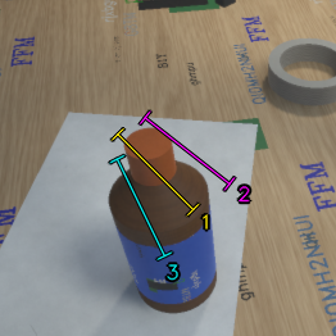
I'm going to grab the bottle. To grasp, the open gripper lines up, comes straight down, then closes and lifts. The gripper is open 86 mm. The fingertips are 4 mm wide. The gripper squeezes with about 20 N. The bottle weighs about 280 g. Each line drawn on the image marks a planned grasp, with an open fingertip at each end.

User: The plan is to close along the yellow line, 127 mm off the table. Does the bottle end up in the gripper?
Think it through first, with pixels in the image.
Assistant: Open fingertips: (117, 134) and (193, 209)
Way in: clear.
The fingers overlap it by 22 mm from their tips.
Width at the pads: 27 mm
Once gripped, the pads press on it head-on.
Weight: about 280 g
Center of mass: (167, 233), 2 mm horizontally from the middle of where it's gripped
The pads can hold that.
Answer: Yes.
